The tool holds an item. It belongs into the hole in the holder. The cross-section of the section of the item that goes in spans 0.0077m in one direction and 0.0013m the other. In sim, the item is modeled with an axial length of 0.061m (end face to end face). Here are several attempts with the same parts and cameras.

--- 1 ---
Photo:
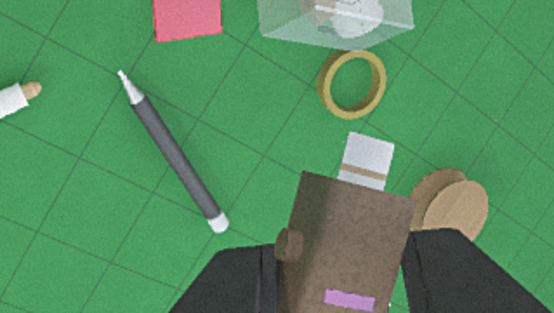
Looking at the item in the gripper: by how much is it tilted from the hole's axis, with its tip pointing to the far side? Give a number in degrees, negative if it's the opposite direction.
-7.4

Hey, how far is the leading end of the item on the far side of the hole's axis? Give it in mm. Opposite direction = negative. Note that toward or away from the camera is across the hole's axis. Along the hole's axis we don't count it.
4.2

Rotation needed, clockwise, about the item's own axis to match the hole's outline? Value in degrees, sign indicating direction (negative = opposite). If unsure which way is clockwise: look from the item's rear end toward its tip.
15.9

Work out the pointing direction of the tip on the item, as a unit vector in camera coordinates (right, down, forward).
[0.25, -0.97, -0.03]

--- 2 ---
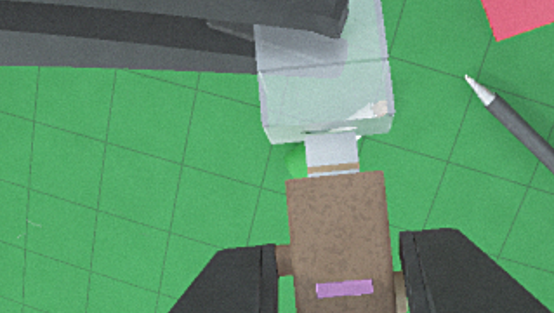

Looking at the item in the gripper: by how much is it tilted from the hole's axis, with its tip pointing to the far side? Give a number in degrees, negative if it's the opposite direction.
0.0

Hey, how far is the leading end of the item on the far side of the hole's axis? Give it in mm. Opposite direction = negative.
0.0

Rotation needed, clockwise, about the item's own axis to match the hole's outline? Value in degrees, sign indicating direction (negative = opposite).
0.0

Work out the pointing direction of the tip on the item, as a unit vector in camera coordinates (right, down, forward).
[-0.08, -0.99, 0.14]

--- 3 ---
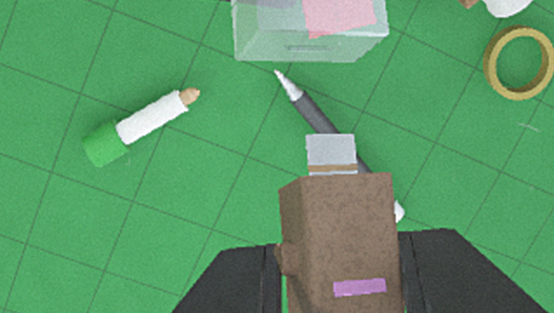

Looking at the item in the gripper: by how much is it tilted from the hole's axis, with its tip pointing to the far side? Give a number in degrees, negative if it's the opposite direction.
0.0

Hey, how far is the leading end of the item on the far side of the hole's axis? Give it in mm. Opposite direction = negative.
8.1

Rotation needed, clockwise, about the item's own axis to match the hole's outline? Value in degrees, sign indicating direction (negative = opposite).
1.4

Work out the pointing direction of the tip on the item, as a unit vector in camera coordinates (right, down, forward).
[-0.08, -0.99, 0.14]

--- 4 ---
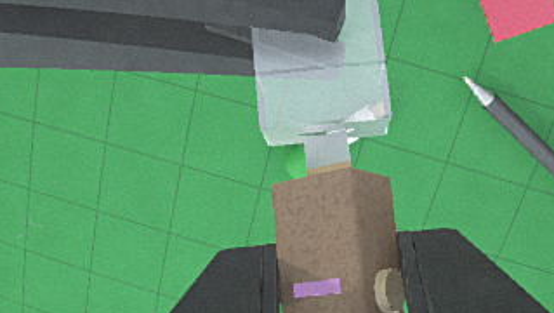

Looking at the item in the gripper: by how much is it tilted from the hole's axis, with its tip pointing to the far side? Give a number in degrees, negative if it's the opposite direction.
2.8

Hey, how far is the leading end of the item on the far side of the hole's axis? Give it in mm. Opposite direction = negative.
-0.1

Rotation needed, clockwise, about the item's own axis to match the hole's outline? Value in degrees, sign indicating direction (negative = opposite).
30.6

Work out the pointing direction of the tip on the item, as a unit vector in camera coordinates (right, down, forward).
[-0.08, -0.98, 0.19]

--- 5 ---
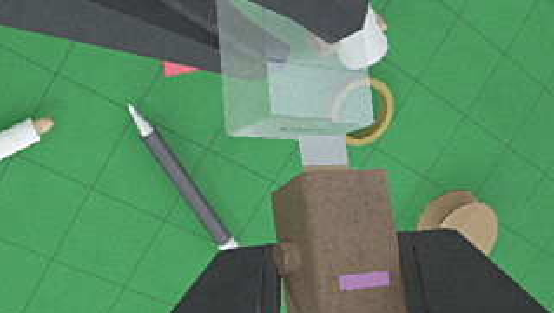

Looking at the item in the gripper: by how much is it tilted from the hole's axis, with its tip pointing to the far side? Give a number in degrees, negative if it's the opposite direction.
4.6

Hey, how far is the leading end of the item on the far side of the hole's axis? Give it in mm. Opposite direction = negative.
-0.7

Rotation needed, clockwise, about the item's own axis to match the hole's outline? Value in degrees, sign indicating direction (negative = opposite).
11.7

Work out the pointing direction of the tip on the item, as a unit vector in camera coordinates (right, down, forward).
[-0.13, -0.97, 0.23]

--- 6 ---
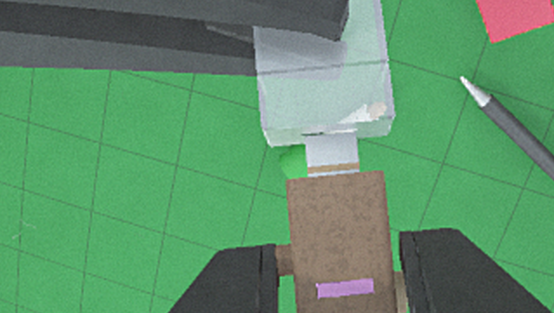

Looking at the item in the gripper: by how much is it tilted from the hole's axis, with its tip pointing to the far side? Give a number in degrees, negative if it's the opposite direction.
0.2

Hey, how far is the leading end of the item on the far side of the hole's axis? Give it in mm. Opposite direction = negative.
0.4

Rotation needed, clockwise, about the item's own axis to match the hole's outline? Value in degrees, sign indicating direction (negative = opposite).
0.0

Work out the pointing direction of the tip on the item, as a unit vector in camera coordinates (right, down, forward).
[-0.08, -0.99, 0.15]

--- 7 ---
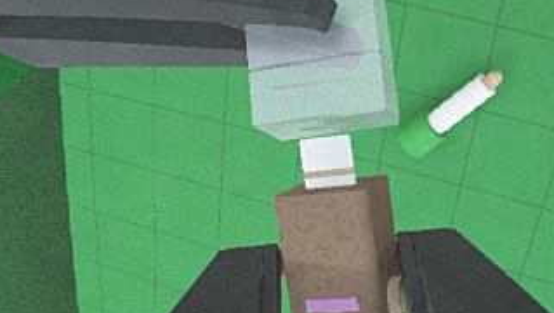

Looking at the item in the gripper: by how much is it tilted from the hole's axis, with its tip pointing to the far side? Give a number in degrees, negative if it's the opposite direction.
-14.1

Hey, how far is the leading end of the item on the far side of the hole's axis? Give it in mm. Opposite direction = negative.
-1.1

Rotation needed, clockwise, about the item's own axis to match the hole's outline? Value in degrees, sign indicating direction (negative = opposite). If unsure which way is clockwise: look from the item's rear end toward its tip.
6.5

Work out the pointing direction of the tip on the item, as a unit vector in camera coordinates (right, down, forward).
[-0.15, -0.98, -0.12]

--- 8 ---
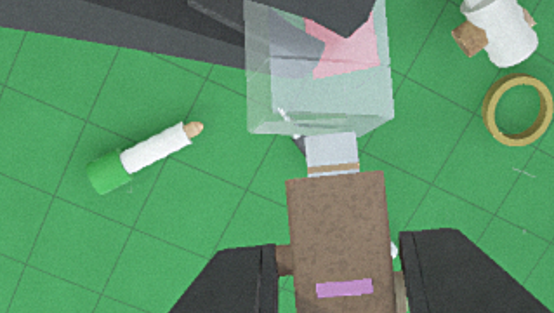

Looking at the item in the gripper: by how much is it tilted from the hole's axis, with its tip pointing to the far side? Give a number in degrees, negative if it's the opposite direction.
-1.5

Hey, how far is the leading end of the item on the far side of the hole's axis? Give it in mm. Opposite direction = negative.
-1.0

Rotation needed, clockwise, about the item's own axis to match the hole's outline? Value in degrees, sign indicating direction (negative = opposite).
22.6

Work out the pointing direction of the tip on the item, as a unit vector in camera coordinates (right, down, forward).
[-0.08, -0.99, 0.14]
